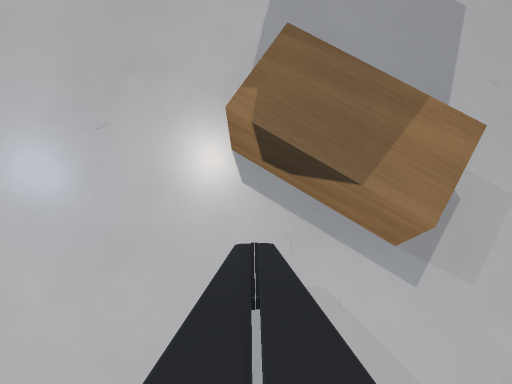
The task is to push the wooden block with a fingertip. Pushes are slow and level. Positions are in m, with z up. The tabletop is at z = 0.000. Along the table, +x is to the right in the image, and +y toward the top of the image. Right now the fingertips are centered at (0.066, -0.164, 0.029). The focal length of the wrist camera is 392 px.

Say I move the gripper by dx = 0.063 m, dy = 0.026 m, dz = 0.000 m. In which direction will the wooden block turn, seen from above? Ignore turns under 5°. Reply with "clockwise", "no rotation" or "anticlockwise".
anticlockwise

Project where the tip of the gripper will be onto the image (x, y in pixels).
(425, 178)

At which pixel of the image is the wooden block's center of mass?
(343, 138)

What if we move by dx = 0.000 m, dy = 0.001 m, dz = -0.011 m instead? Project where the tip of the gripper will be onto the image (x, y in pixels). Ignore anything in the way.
(254, 250)
